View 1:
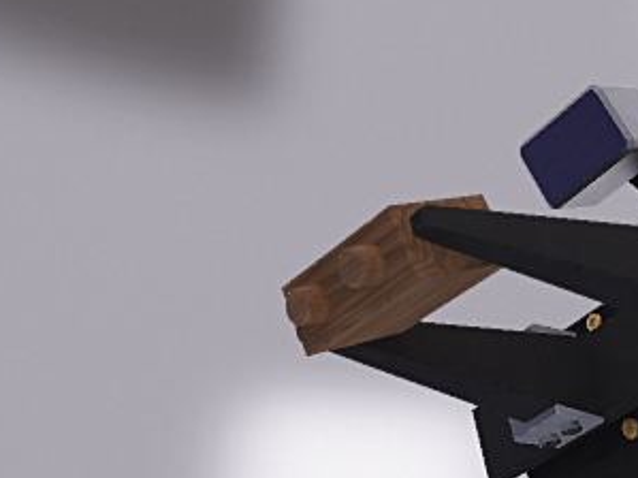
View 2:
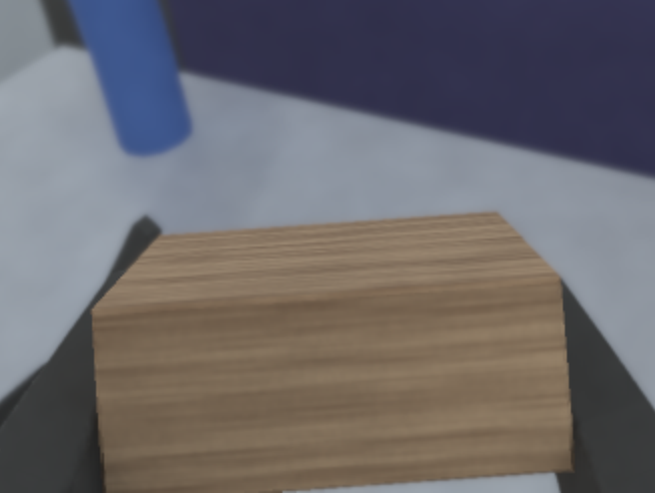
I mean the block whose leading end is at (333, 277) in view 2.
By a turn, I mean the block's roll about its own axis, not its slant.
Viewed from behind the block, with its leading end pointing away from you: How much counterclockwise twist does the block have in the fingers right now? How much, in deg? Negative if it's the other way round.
4

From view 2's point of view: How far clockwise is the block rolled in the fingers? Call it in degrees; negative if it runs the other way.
-4
